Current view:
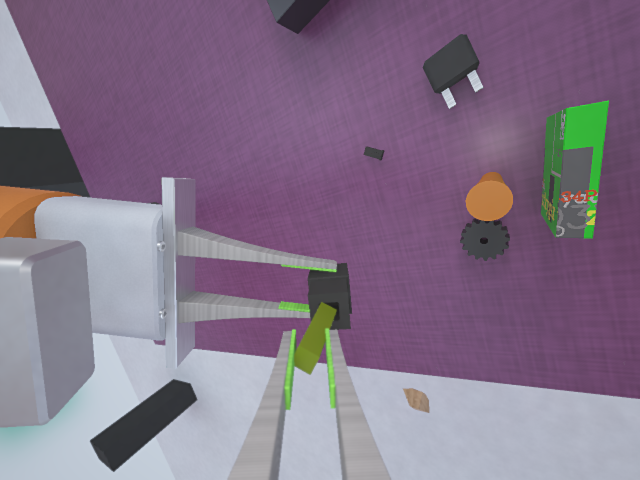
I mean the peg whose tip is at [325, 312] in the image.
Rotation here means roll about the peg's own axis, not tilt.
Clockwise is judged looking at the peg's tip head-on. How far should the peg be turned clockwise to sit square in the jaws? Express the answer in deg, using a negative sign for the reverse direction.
26

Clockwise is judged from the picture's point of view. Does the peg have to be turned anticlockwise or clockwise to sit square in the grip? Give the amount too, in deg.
anticlockwise, 26°

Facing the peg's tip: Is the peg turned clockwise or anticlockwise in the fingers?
anticlockwise
